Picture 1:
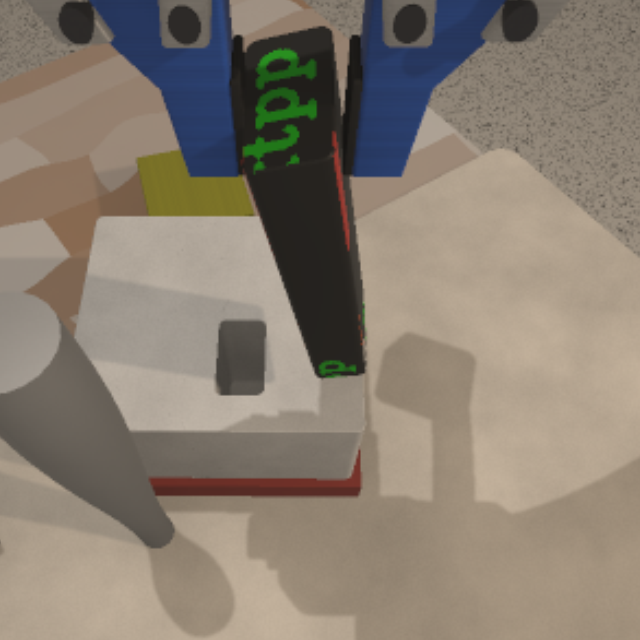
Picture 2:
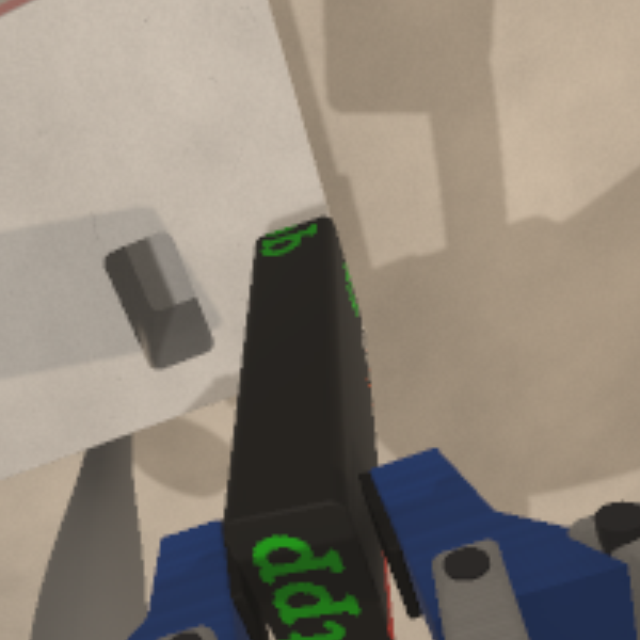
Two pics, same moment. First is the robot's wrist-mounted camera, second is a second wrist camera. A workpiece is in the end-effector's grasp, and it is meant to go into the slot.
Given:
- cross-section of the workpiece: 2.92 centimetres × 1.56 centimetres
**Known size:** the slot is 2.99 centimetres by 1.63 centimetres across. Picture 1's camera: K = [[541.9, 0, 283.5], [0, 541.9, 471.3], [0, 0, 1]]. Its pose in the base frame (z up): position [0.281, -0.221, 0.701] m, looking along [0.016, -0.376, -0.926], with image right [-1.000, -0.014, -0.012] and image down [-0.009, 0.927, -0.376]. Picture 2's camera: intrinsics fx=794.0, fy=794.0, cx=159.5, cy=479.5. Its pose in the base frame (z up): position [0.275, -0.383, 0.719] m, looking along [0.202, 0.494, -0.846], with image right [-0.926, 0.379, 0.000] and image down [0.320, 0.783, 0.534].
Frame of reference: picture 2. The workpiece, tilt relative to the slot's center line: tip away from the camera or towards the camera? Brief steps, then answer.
If it were straight, the workpiece would be seen about 22° from end-on
It's seen about 29° from end-on
Its tail end leans 29 - 22 = 7° away from the camera, so its tip points towards the camera
Answer: Towards
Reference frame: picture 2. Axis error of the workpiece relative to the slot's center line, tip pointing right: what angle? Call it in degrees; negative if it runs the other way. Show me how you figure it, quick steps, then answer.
Tip at (312, 291)
50 mm back along its center line: (312, 450)
If it were straight, that would be at (367, 404)
The difference has a component of 60.8 px left
At about 6.78 px/mm, that's 60.8 / 6.78 = 9.0 mm
Its tail end leans asin(9.0 / 50) = 10° that way, so its tip points right
Answer: 10
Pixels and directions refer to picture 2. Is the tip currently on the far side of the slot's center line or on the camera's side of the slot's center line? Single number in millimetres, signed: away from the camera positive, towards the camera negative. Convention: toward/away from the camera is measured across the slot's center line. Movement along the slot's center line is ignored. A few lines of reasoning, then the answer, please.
Picture 2: tip at (312, 291), slot at (160, 304)
Picture 1: tip at (339, 333), slot at (241, 356)
Let g be the gap along the axis, d the offset away from picture 2's camera, and s the offset to the right in picture 2
s ≈ 31.7 mm
In picture 2 it looks -2.5 mm out along the axis: 0.34 g + 0.91 d - 0.24 s = -2.5
In picture 1 it looks 2.8 mm out along the axis: 0.57 g - 0.79 d - 0.24 s = 2.8
Solving: g = 17.2 mm, d = -0.8 mm
Answer: -0.8
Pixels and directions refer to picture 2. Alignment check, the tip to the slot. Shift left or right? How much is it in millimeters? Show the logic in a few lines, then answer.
Tip at (312, 291), slot at (160, 304)
Gap along the axis ≈ 17.3 mm
Pushed straight in, it lands at (299, 264)
Its miss has a component of 144.3 px right
Scale that way ≈ 4.55 px/mm
Offset = 144.3 / 4.55 = 31.7 mm
Answer: Left, 31.7 mm
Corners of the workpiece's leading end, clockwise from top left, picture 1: (313, 294), (363, 288), (367, 374), (314, 379)
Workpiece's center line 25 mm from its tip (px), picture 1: (328, 284)
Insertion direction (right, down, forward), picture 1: [0.01, 0.38, 0.93]
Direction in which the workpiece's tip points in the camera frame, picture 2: [0.14, -0.67, 0.73]
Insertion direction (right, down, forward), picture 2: [0.00, -0.53, 0.85]
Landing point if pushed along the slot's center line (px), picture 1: (335, 365)
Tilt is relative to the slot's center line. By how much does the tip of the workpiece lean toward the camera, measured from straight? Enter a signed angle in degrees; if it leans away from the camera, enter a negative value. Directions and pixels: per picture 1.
-6°
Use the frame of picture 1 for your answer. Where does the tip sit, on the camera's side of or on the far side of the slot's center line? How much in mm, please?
Camera's side, 3.9 mm
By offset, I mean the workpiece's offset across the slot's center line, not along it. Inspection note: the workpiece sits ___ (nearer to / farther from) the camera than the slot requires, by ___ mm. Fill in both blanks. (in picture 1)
Nearer to, 3.9 mm
